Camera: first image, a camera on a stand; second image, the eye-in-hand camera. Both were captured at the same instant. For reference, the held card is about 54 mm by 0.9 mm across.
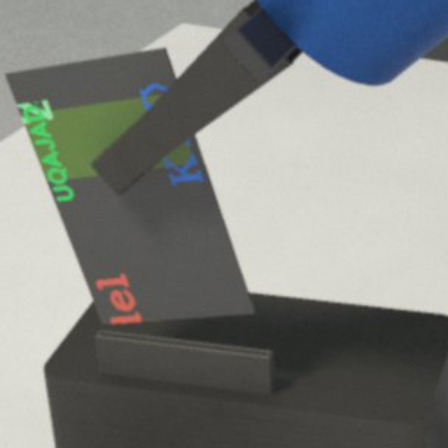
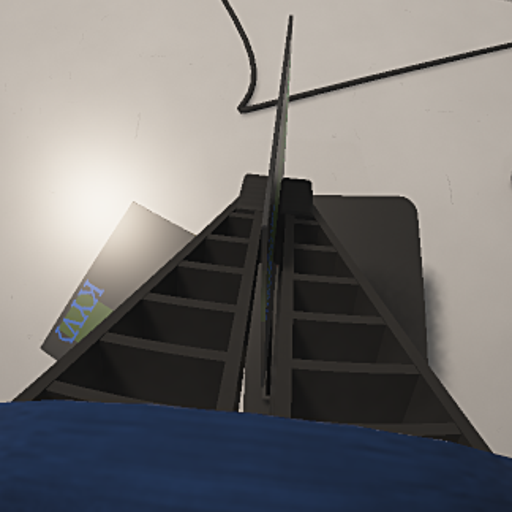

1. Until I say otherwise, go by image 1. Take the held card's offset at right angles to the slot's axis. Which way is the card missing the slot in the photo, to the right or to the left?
It's missing it to the left.

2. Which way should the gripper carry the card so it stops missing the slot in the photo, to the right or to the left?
It should carry it to the right.

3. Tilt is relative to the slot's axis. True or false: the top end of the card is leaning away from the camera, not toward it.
True

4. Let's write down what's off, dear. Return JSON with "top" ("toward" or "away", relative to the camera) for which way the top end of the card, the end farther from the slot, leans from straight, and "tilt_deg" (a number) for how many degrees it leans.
{"top": "away", "tilt_deg": 5}

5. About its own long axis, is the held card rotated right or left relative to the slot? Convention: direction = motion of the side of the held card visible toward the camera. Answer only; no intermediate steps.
Left

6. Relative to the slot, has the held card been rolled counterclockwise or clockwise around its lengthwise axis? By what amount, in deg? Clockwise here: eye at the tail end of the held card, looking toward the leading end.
4° clockwise
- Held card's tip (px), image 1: (177, 318)
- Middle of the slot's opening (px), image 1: (183, 343)
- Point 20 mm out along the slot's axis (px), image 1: (177, 287)
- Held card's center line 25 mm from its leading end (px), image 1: (151, 248)
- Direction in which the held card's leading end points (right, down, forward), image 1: [0.27, 0.86, 0.42]
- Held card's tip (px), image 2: (271, 304)
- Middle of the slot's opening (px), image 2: (270, 313)
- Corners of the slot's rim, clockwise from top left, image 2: (271, 237), (275, 237), (270, 392), (266, 392)
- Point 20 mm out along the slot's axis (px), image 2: (271, 301)
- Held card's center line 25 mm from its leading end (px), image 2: (273, 266)
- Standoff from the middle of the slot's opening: 9 mm
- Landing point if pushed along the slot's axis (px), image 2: (271, 309)
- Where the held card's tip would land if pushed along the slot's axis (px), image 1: (179, 342)

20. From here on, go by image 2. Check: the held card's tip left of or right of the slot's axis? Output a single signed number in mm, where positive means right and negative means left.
0
